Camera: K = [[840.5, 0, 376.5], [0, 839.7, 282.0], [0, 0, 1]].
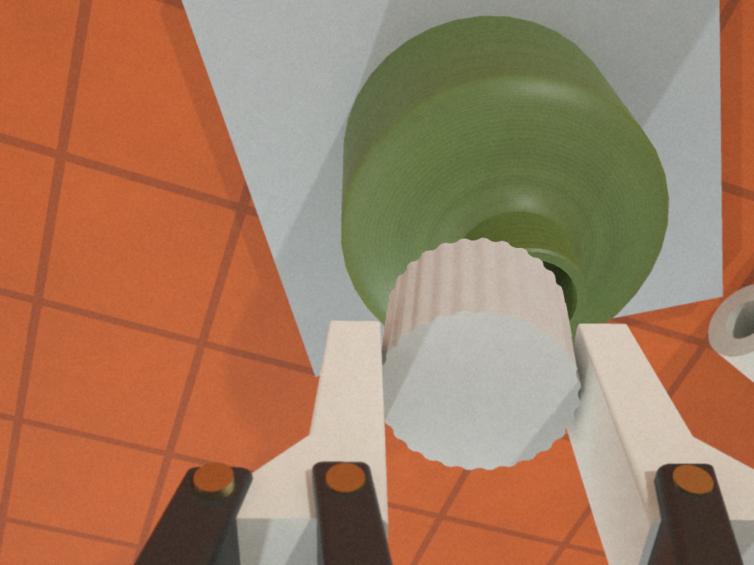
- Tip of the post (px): (525, 304)
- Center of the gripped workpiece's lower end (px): (475, 316)
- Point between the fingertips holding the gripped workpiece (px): (474, 368)
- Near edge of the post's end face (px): (513, 254)
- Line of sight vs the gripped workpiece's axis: 33.7 deg
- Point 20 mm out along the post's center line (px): (544, 368)
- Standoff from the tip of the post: 18.3 mm
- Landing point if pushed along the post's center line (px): (464, 260)
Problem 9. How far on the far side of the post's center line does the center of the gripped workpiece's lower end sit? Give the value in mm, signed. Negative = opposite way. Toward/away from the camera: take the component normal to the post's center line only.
-13.3
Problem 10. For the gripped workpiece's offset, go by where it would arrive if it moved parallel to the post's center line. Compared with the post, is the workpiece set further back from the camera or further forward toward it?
Further forward
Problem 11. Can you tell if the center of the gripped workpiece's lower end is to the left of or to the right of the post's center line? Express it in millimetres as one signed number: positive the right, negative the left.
-9.2
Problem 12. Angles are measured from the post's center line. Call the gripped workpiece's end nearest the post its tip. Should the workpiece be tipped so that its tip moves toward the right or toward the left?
Its tip should move toward the left.
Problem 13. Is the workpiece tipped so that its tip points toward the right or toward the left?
Its tip points toward the right.
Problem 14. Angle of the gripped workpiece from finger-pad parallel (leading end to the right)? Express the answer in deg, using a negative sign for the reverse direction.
6.4
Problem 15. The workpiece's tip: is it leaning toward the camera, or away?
away
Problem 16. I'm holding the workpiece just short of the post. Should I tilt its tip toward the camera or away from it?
Toward the camera.
